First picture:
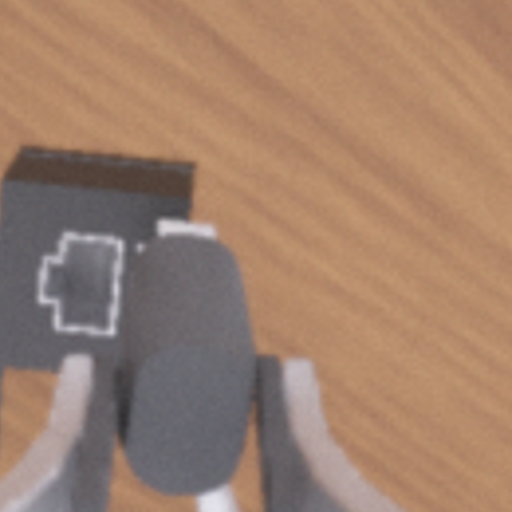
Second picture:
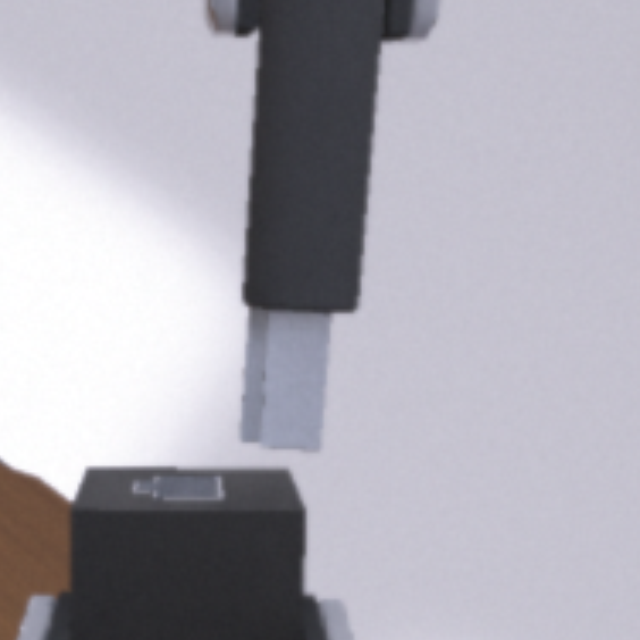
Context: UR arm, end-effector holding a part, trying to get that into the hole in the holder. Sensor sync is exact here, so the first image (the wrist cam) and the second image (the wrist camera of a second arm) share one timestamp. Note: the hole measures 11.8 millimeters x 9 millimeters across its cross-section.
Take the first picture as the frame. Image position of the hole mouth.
[88, 284]
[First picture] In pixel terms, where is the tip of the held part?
[179, 268]
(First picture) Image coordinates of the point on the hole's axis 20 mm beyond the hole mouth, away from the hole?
[73, 333]
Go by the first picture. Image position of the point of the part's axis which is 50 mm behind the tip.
[188, 414]
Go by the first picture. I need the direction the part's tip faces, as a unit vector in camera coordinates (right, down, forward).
[0.00, -0.30, 0.95]
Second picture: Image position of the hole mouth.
[187, 487]
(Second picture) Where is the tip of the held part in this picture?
[288, 441]
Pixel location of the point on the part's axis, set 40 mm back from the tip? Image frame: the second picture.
[316, 67]
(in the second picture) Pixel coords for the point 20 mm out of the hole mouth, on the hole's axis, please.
[189, 303]
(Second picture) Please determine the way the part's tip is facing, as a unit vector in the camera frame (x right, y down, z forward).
[-0.05, 0.97, 0.25]
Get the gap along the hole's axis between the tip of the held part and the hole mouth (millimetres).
4 mm
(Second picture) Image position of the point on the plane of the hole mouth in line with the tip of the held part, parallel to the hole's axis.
[287, 480]
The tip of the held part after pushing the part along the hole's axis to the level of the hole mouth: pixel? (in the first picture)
[180, 259]
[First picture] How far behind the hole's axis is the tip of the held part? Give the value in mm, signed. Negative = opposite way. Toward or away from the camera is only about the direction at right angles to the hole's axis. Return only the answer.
-6
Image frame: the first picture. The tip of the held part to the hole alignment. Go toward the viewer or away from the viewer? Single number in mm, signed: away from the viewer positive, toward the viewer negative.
6
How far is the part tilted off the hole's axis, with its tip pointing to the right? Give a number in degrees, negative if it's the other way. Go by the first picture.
-3
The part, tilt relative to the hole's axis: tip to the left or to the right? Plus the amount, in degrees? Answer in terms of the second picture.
left, 3°
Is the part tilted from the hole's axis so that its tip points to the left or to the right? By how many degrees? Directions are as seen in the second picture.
left, 3°
